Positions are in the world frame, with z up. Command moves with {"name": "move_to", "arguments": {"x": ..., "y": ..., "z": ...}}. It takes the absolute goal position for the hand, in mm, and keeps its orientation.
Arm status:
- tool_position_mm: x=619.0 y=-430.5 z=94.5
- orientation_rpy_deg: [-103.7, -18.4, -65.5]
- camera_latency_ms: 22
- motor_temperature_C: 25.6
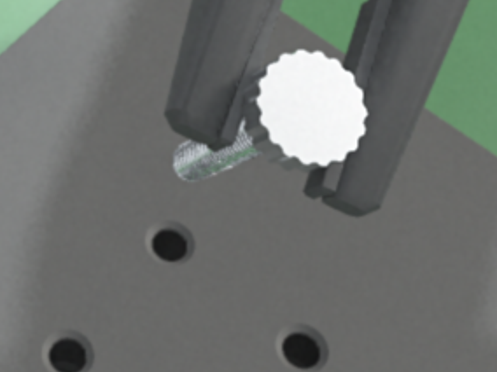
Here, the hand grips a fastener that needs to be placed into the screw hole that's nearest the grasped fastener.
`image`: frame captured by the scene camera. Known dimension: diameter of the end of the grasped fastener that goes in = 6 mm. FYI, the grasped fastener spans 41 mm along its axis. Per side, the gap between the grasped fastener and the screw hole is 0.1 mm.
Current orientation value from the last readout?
[-103.7, -18.4, -65.5]

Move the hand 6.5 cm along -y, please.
{"name": "move_to", "arguments": {"x": 619.0, "y": -495.5, "z": 94.5}}
